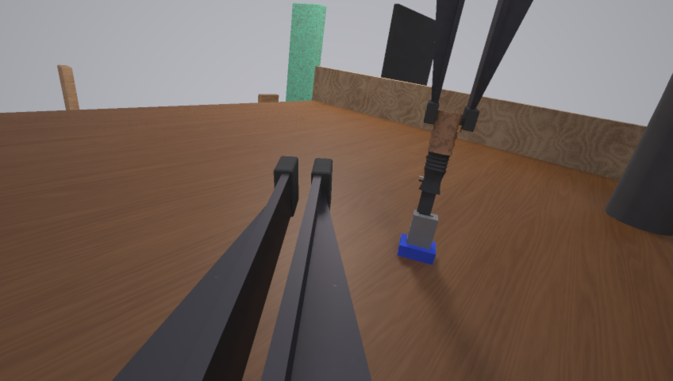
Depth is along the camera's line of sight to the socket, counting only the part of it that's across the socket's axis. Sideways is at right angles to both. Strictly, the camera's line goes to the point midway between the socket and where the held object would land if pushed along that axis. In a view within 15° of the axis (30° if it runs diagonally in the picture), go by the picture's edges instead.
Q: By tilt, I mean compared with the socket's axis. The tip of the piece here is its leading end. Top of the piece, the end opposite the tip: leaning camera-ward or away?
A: Away

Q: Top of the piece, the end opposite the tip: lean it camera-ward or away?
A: Camera-ward

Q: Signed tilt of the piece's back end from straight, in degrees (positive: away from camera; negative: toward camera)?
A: +6°

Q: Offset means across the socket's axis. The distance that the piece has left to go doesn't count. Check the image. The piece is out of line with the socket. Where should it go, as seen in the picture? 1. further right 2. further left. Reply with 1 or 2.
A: 1

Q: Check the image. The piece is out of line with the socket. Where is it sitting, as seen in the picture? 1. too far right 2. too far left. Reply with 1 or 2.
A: 2

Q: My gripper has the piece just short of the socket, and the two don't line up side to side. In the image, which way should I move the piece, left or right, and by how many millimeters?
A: Right, 2.4 mm
